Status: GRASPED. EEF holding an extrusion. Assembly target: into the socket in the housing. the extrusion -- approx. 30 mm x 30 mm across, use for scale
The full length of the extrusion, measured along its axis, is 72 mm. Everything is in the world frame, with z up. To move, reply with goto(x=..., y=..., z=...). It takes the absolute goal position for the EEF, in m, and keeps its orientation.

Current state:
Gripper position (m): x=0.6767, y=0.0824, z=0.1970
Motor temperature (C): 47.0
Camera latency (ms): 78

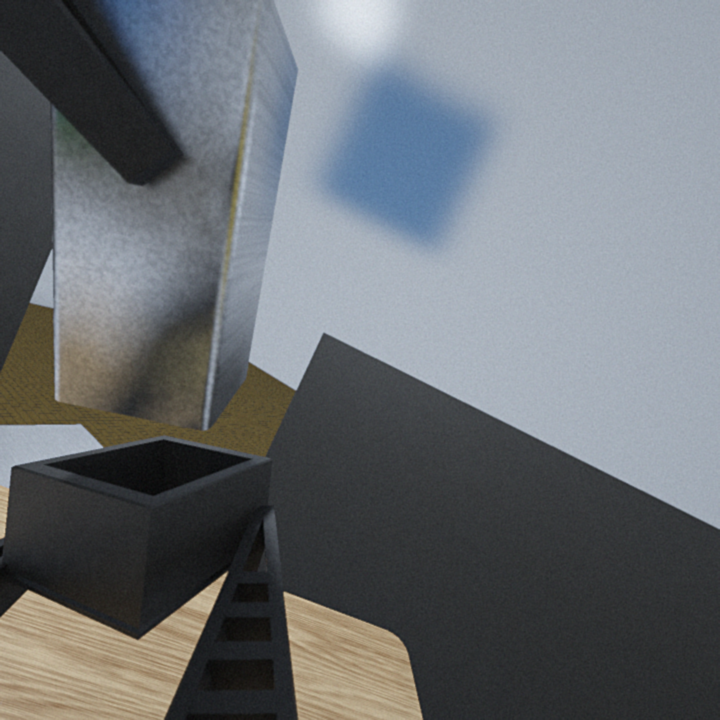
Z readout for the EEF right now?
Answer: 0.1970
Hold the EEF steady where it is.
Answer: goto(x=0.6767, y=0.0824, z=0.1970)
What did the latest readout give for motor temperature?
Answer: 47.0 C
